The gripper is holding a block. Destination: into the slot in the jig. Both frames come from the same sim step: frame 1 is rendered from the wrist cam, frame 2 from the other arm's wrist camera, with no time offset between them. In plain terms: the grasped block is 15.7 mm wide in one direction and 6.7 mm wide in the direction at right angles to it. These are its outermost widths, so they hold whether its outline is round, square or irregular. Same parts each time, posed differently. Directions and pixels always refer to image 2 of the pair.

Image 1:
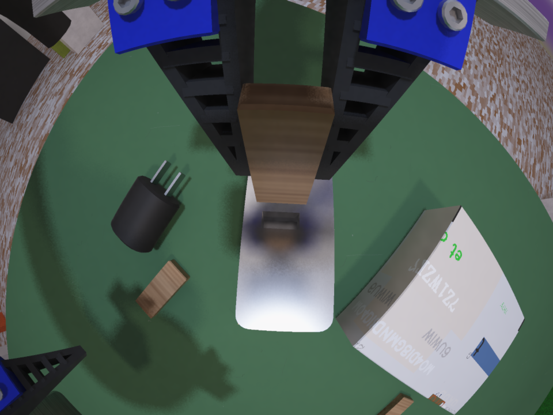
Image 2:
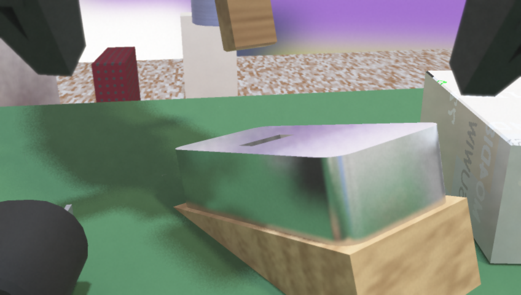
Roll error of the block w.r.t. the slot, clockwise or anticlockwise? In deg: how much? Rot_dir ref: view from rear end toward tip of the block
0.0°
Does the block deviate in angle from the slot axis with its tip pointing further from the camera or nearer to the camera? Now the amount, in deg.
0.0°
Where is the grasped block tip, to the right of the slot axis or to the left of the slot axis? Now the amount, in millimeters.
0.0 mm
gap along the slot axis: 29.0 mm

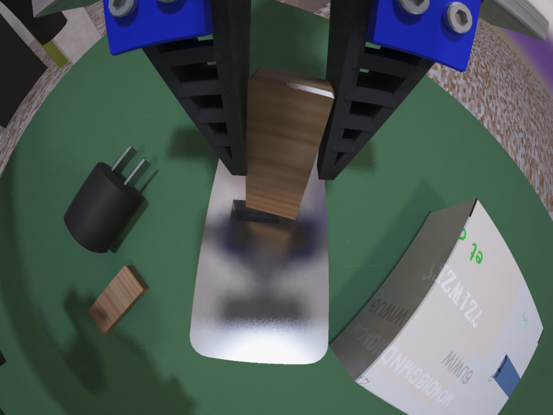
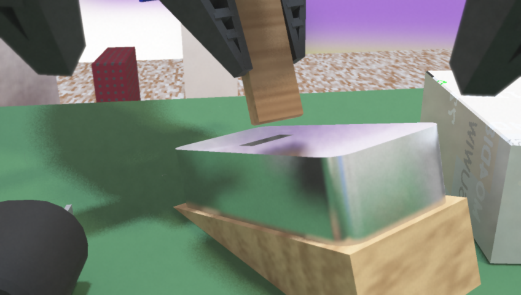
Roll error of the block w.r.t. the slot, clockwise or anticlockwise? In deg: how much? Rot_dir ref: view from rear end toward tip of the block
clockwise, 11.5°
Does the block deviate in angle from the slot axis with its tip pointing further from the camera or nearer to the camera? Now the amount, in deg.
nearer, 7.5°
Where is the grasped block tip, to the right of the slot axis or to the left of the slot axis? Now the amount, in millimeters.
right, 4.4 mm
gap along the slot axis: 5.0 mm

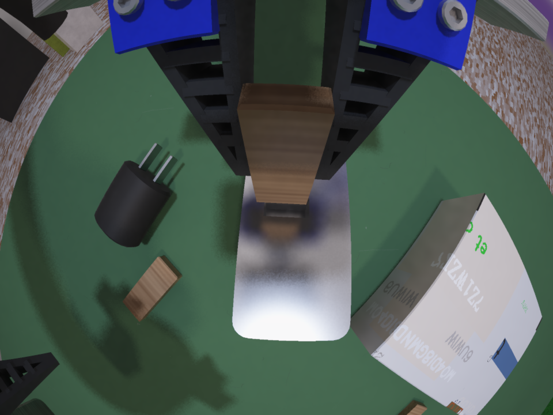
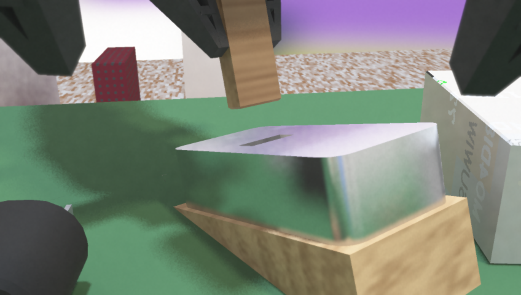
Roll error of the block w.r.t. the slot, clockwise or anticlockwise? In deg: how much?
0.0°
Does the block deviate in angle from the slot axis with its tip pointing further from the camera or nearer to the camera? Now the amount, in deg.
0.0°
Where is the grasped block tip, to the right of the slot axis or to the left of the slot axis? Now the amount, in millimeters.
left, 1.6 mm
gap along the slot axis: 11.6 mm

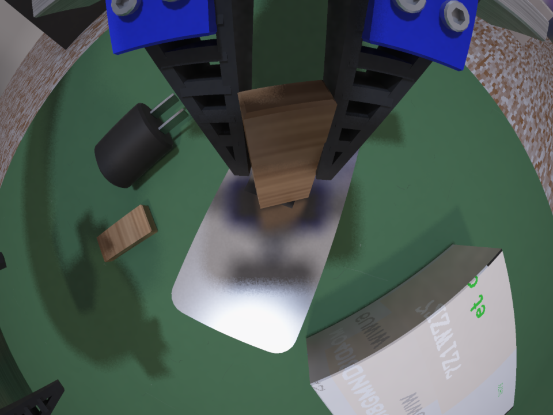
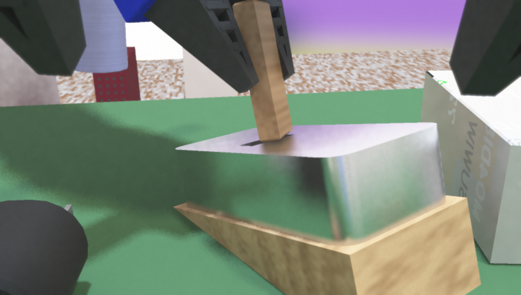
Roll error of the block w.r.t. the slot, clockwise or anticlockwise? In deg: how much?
anticlockwise, 35.8°
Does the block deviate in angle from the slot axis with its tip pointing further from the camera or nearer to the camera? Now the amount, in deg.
further, 0.5°
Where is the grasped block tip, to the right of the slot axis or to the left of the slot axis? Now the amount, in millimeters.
right, 3.4 mm
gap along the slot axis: 0.3 mm

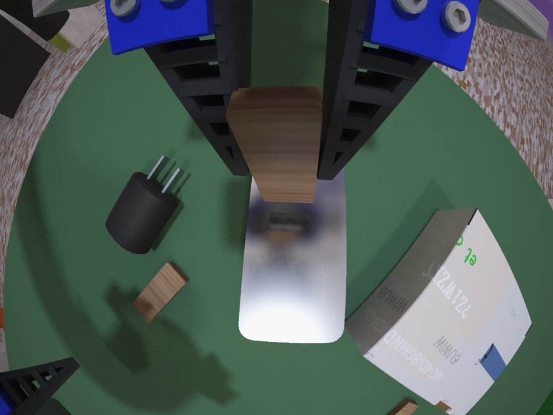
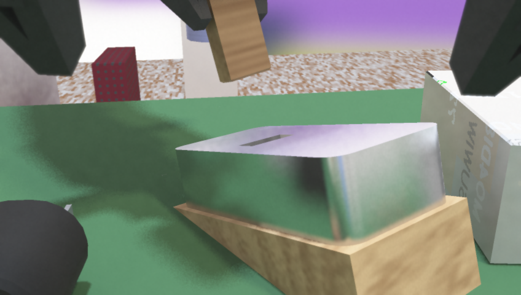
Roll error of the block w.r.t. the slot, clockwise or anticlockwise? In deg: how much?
clockwise, 0.8°
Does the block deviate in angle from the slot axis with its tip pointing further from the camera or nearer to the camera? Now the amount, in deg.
further, 3.9°
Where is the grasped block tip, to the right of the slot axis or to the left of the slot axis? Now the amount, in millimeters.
left, 2.9 mm
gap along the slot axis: 20.7 mm

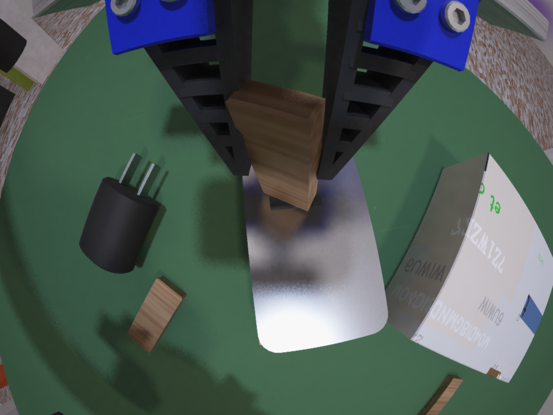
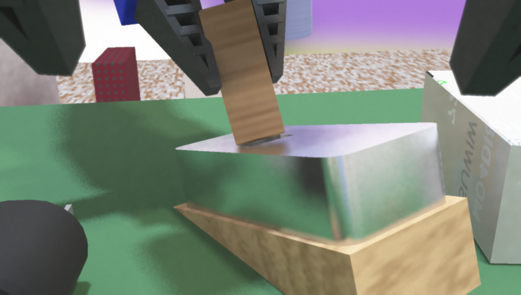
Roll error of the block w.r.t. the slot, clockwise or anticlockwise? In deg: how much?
clockwise, 33.7°
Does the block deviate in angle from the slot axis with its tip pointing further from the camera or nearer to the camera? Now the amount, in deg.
further, 3.8°
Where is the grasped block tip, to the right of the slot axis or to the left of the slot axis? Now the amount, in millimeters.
left, 1.9 mm
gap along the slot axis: 1.0 mm
